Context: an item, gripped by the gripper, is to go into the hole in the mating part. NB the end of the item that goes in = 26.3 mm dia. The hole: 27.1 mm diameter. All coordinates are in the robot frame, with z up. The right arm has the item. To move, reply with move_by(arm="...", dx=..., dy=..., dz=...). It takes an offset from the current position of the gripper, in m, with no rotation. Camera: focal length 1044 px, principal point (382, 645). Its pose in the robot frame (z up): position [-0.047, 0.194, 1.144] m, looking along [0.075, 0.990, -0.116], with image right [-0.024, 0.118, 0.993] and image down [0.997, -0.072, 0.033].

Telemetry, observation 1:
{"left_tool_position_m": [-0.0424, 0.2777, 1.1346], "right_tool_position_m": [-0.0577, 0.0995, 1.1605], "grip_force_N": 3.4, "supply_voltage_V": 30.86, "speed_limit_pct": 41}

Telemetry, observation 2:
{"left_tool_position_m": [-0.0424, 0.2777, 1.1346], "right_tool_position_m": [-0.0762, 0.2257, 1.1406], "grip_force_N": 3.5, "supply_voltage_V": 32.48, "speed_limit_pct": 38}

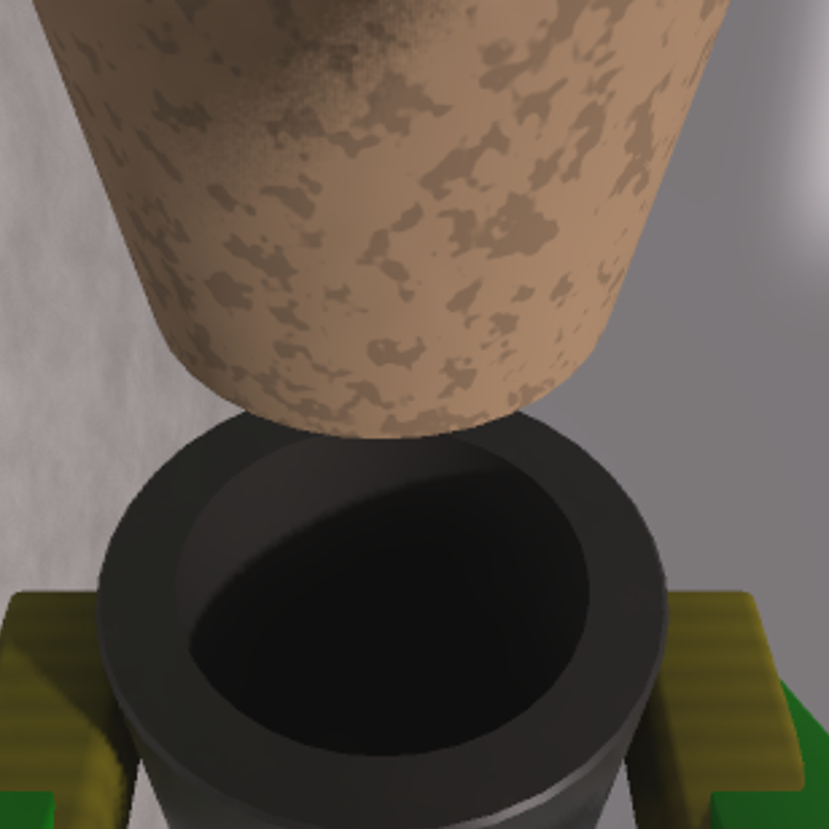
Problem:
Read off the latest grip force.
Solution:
3.5 N

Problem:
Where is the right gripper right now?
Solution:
[-0.0762, 0.2257, 1.1406]
